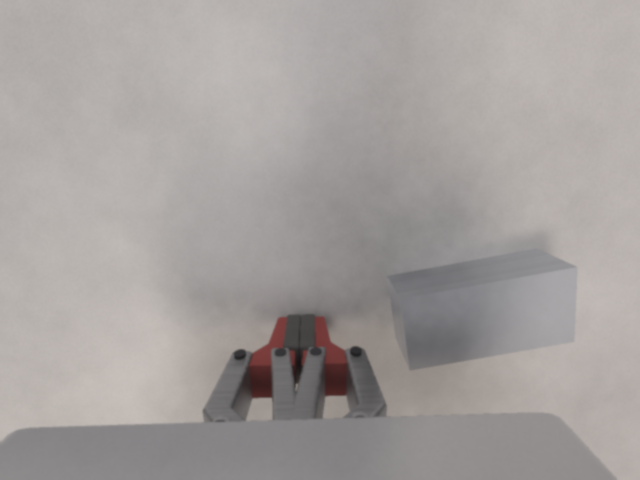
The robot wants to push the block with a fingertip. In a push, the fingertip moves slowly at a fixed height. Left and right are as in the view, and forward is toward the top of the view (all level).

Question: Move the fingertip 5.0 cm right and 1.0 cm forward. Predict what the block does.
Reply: It slides along with almost no turn.

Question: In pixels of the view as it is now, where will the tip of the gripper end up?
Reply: (407, 311)

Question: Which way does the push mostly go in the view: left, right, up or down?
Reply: right

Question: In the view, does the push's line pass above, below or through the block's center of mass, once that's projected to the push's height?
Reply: Through it

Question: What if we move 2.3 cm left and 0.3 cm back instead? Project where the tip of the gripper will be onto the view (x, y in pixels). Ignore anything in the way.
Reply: (252, 335)

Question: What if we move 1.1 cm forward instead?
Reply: (301, 309)

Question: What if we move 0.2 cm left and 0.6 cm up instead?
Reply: (296, 337)

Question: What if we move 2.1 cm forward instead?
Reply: (300, 290)
